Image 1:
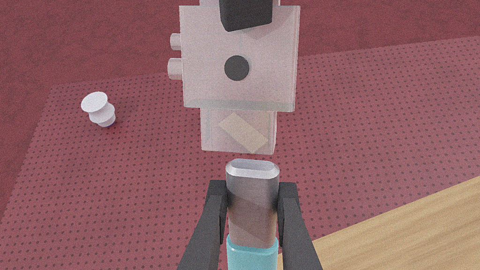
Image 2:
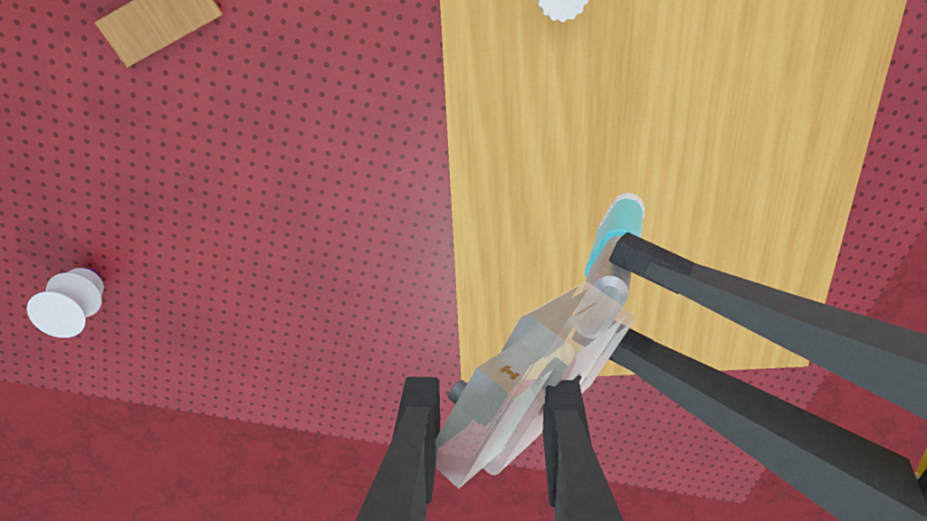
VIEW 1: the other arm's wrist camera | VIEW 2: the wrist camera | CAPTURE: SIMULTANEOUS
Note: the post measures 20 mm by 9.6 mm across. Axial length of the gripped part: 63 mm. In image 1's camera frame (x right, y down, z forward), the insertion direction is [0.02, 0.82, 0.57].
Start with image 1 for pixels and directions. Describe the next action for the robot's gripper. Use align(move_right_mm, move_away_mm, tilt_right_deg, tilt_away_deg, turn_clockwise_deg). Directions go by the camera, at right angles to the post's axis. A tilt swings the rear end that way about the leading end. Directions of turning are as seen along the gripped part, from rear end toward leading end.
align(4.4, -0.2, -1, -16, 0)
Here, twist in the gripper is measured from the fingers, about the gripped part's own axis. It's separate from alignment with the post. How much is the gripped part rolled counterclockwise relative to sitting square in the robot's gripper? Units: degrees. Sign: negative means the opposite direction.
-29
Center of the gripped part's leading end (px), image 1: x=239, y=145
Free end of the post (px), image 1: x=252, y=164
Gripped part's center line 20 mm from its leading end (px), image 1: x=240, y=89
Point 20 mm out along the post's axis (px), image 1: x=252, y=118
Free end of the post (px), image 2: x=599, y=310
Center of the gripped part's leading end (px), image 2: x=590, y=336
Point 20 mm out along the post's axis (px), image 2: x=592, y=341
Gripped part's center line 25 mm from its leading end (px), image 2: x=551, y=366
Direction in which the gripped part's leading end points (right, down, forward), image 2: [0.52, -0.18, 0.84]
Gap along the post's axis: 8.4 mm
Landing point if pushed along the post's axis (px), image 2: x=593, y=324
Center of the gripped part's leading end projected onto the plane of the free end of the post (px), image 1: x=240, y=164
